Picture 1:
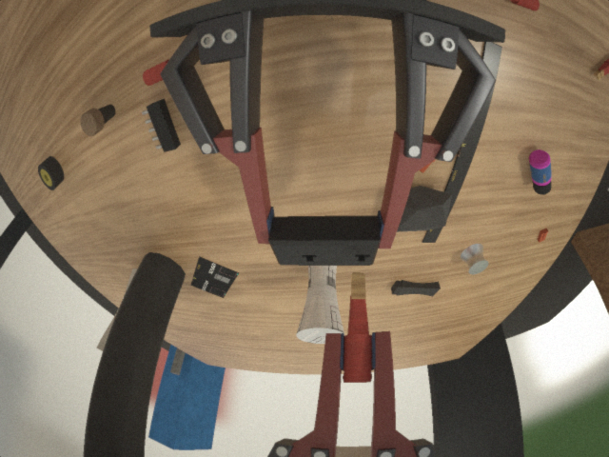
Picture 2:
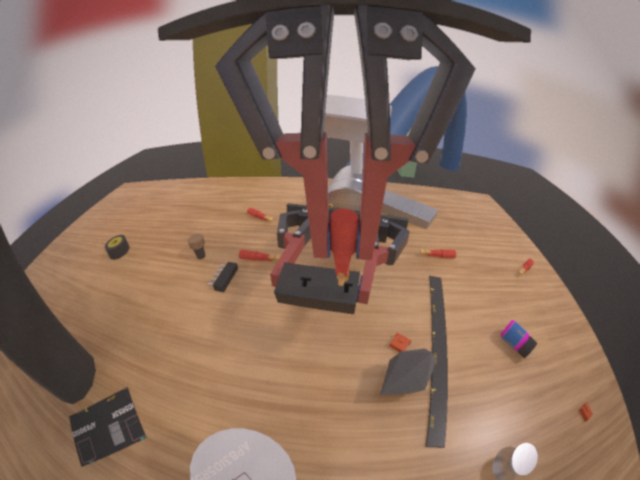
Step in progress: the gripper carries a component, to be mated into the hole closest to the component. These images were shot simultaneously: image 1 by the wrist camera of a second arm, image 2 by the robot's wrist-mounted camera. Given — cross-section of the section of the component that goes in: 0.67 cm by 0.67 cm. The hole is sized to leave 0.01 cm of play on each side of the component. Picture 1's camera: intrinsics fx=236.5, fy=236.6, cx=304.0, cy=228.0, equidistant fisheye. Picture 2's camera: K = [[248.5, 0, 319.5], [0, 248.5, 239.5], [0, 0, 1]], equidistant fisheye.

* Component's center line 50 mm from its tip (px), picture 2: (344,220)
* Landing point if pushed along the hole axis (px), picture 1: (356,259)
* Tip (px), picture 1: (356,274)
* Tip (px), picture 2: (341,282)
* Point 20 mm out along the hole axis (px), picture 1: (363,295)

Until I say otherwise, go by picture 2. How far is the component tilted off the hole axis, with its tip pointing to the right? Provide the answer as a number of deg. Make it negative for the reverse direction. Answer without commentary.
0
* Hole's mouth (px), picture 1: (361,258)

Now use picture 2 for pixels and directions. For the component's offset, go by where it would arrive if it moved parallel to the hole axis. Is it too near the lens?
Yes

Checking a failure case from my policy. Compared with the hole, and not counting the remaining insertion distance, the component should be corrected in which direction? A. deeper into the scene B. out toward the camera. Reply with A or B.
A
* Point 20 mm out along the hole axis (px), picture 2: (347,268)

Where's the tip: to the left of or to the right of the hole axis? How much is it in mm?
Left, 2.9 mm

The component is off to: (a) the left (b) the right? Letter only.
a
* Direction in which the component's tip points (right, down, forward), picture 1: [0.07, -0.83, 0.56]
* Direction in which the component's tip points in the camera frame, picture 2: [0.05, 0.69, 0.73]
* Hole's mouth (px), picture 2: (346,287)
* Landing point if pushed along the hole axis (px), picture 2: (341,289)
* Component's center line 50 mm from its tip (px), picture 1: (357,376)

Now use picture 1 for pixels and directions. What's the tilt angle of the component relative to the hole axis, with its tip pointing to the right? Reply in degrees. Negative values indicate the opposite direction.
0
